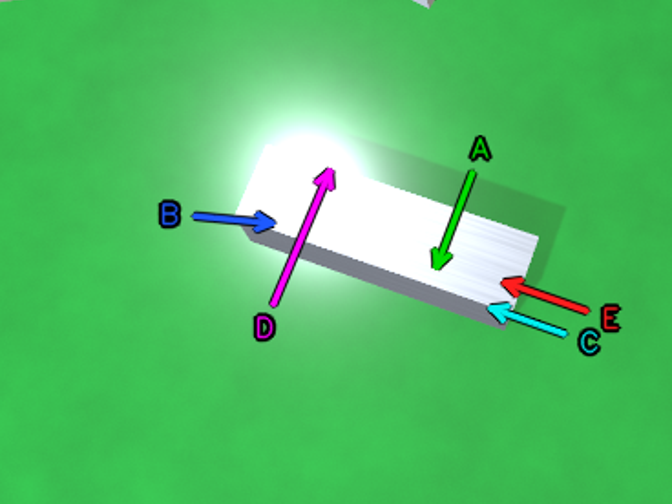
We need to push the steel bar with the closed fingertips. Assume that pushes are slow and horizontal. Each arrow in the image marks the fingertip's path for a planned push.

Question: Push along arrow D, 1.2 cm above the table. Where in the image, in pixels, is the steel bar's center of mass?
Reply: (387, 239)

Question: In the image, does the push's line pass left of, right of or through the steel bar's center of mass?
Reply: Left of it

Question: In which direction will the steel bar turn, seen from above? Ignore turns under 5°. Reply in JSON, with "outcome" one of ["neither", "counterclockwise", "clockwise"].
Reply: {"outcome": "clockwise"}
